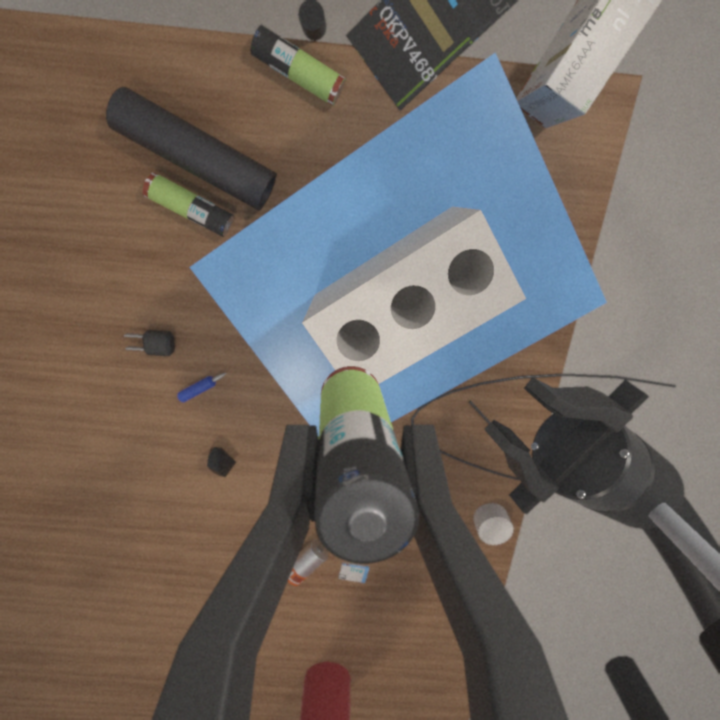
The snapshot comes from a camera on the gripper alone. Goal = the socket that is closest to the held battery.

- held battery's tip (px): [350, 393]
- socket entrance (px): [358, 340]
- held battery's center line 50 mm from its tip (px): [360, 469]
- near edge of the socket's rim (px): [358, 319]
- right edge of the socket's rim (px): [380, 341]
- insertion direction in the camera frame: [0.00, -0.35, 0.94]
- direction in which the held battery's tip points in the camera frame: [-0.07, -0.29, 0.95]
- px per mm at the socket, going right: 2.0
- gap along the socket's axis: 68.5 mm
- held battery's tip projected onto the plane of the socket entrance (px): [353, 335]
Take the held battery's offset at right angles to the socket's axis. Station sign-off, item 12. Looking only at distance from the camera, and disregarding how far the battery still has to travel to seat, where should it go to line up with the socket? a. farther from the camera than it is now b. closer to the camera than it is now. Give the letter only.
a
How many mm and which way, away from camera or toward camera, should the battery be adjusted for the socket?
2.6 mm away from the camera.
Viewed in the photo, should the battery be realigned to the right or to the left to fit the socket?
Right
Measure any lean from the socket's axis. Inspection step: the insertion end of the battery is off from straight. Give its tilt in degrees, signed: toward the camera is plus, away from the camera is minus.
-3.6°
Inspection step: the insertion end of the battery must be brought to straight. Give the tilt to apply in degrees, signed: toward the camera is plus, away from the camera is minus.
3.6°
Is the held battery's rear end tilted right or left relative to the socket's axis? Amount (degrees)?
right, 3.8°
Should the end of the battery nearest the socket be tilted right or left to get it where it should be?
right
